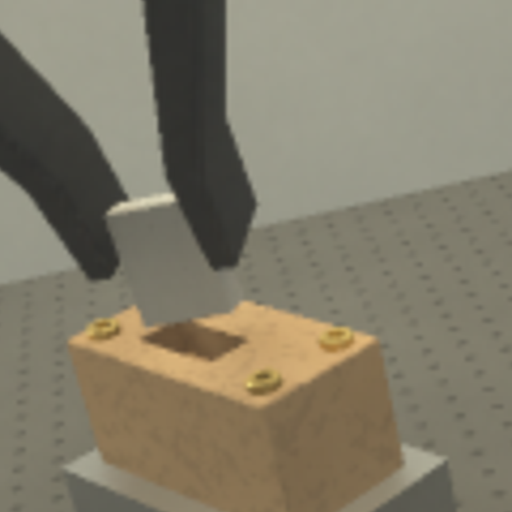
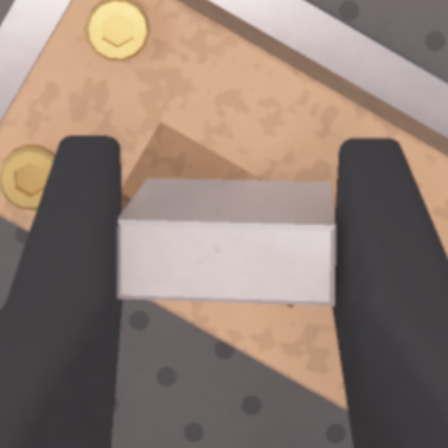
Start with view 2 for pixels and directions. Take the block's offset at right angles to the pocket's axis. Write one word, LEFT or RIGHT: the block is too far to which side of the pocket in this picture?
RIGHT
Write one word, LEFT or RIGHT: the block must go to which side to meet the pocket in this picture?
LEFT
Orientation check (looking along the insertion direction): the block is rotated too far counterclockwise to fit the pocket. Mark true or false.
True
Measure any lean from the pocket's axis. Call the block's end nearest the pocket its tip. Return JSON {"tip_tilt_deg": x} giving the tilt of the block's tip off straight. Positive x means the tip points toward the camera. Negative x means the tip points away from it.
{"tip_tilt_deg": -6}
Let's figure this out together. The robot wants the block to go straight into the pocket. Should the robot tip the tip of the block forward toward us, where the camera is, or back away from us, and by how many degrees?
Forward toward us, 6 degrees.
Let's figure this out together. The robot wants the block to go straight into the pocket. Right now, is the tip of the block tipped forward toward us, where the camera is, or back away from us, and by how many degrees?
Back away from us, 6 degrees.
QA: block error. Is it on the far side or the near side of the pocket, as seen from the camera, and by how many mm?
Near side, 1 mm
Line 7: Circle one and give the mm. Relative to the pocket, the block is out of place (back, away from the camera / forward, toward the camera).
Forward, toward the camera, 1 mm
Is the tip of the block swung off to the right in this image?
Yes.
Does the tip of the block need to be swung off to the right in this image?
No.
